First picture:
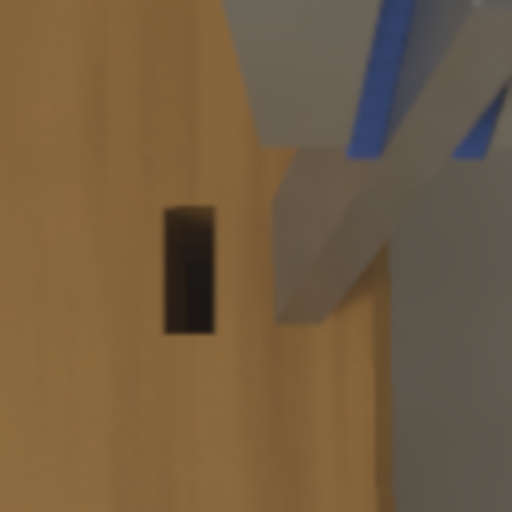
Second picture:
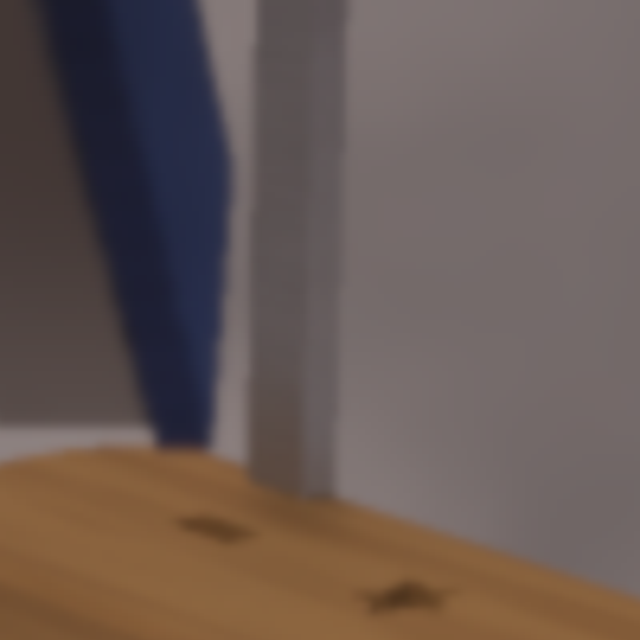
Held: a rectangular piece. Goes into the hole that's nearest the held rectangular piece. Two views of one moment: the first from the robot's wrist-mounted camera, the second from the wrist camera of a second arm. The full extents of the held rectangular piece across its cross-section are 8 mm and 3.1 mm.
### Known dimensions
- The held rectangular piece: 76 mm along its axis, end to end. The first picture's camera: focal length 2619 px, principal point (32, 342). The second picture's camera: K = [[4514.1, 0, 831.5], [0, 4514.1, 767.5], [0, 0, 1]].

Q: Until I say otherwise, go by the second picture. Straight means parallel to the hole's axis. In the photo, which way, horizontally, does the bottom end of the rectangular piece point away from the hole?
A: Left
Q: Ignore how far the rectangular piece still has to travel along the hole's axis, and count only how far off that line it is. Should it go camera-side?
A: Yes.
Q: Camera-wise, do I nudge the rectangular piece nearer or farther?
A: nearer
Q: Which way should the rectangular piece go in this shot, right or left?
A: It should go left.
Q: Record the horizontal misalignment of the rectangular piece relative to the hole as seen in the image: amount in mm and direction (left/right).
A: 6 mm right
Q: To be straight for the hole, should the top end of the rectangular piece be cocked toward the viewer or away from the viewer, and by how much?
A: Toward the viewer, 4°
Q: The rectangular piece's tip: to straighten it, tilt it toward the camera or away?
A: Away, by 4°.
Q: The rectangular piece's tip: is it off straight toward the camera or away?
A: Toward, by 4°.
